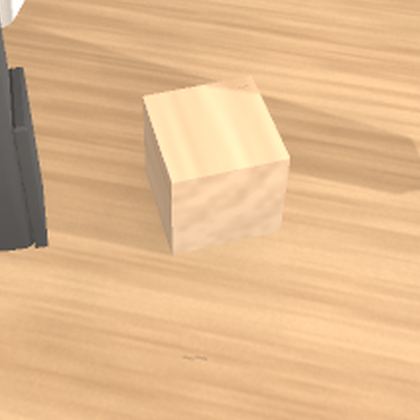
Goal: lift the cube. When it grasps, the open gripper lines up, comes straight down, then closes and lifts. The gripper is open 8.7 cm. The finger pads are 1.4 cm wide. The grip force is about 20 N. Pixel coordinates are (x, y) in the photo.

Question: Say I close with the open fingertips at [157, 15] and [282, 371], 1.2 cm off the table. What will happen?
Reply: It's held firmly, and lifts cleanly.
